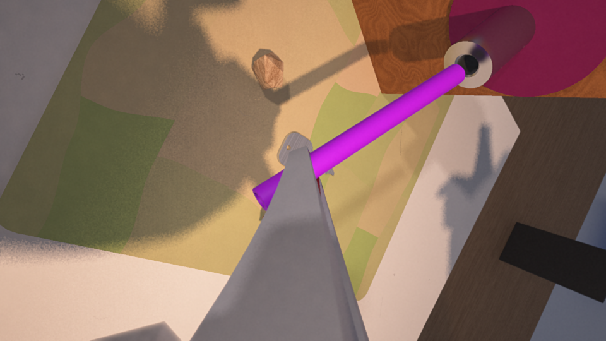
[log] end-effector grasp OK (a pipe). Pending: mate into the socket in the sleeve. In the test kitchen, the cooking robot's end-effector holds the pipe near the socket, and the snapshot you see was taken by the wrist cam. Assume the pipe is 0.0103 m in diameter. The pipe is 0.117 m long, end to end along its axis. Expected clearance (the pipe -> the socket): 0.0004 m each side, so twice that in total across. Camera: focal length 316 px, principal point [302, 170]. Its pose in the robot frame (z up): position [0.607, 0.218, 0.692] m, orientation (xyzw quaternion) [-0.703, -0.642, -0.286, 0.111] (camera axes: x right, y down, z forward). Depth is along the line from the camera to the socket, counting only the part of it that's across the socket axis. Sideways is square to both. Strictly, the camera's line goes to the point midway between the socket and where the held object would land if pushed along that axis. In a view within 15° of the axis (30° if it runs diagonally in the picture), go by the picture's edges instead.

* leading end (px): [455, 73]
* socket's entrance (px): [466, 65]
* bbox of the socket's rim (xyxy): [456, 55, 477, 75]
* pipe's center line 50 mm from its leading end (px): [384, 119]
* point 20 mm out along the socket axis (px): [443, 84]
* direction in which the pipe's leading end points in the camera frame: [0.80, -0.51, 0.33]
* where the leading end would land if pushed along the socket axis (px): [467, 64]

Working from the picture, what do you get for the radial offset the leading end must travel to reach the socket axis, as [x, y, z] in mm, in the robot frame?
[0.7, 0.3, -0.5]

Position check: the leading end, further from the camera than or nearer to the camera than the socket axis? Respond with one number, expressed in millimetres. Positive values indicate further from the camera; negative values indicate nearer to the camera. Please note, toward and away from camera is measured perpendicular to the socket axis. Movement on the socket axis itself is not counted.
-0.8

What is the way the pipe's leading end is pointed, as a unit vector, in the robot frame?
[-0.40, 0.92, 0.06]

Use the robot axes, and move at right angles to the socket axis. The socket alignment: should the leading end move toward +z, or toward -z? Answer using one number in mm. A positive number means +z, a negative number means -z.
-0.5

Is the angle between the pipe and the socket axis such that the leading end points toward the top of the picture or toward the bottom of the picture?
down

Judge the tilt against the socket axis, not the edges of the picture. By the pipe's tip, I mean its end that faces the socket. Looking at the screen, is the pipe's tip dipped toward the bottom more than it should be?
Yes
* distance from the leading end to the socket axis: 0.9 mm
